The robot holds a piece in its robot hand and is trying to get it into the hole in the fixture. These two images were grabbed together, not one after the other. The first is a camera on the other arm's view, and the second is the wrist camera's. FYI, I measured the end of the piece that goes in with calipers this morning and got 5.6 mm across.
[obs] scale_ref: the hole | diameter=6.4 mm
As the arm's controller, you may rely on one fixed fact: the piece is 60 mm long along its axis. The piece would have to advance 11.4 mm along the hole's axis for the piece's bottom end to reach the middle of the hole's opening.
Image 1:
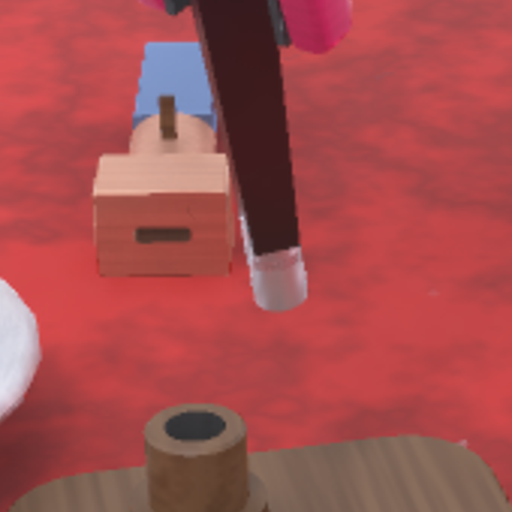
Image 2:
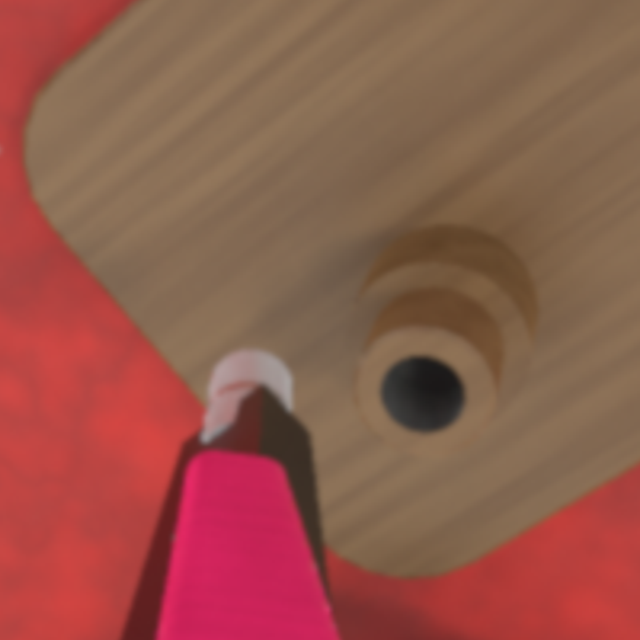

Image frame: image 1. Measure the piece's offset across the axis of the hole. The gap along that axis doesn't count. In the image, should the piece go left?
Yes
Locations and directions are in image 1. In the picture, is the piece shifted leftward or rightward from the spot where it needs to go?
It's shifted rightward.
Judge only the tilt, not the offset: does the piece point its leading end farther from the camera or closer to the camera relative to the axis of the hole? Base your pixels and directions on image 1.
Farther
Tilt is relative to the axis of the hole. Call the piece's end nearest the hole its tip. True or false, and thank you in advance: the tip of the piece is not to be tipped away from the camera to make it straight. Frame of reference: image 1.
True
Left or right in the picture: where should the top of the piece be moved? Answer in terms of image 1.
Right
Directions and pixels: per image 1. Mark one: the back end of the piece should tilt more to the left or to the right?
right
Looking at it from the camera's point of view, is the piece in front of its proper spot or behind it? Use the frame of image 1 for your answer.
behind
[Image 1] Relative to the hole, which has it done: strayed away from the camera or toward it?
away
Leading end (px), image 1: (281, 296)
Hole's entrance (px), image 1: (195, 426)
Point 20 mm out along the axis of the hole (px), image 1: (185, 251)
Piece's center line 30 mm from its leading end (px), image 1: (236, 36)
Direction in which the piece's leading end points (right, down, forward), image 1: [0.09, 0.77, 0.63]
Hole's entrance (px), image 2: (422, 394)
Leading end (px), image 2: (251, 384)
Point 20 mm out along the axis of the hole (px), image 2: (384, 521)
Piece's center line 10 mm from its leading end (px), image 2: (244, 454)
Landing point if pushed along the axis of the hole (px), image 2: (283, 324)
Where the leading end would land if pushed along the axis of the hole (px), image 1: (284, 392)
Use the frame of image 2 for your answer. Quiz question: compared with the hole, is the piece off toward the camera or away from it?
Toward it
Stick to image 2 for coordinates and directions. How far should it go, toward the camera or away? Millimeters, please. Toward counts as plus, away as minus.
-1.0 mm
